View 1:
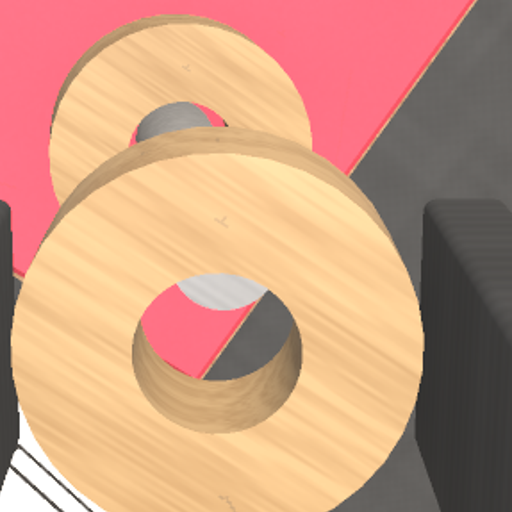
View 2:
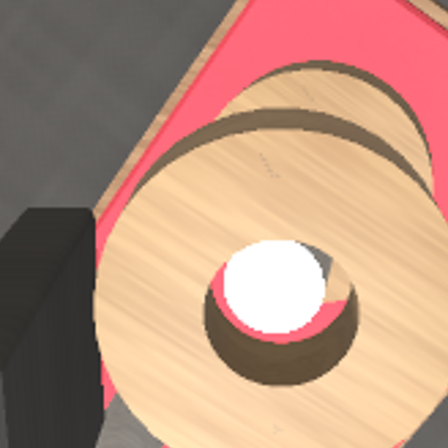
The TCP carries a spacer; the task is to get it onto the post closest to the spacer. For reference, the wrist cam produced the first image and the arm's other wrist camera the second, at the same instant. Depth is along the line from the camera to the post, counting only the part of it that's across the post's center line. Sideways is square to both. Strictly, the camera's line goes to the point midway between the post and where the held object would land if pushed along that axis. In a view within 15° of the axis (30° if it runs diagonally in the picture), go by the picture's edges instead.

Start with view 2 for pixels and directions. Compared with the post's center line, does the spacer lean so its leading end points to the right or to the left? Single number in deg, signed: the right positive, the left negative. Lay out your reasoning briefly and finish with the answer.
Leading end at (281, 276)
10 mm back along its center line: (281, 308)
If it were straight, that would be at (268, 308)
The difference has a component of 12.1 px to the right
At about 10.68 px/mm, that's 12.1 / 10.68 = 1.1 mm
Its tail end leans asin(1.1 / 10) = 6° that way, so its leading end points to the left
Answer: -6
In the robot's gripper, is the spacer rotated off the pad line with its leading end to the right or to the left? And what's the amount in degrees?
0 degrees
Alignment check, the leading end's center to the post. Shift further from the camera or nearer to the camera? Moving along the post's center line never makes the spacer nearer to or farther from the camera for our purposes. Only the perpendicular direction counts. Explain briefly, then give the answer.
View 2: leading end at (281, 276), post at (273, 285)
View 1: leading end at (217, 308), post at (225, 257)
Let g be the gap along the axis, d the offset away from view 2's camera, and s the offset to the right in view 2
s ≈ 0.4 mm
In view 2 it looks -1.2 mm out along the axis: 0.33 g + 0.94 d = -1.2
In view 1 it looks 4.1 mm out along the axis: 0.32 g - 0.69 d - 0.65 s = 4.1
Solving: g = 6.2 mm, d = -3.4 mm
Answer: further
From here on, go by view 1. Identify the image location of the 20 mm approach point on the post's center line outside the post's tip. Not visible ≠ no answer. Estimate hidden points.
(256, 328)
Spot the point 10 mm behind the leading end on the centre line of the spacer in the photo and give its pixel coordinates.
(217, 347)
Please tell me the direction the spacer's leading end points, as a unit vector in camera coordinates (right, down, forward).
[0.00, -0.24, 0.97]
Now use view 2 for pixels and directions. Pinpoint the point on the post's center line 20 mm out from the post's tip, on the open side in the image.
(246, 352)
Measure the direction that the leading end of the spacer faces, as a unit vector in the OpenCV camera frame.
[0.00, -0.24, 0.97]
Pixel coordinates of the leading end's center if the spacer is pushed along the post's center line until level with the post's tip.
(288, 259)
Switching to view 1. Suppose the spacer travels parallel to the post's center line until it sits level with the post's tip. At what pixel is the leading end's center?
(209, 287)
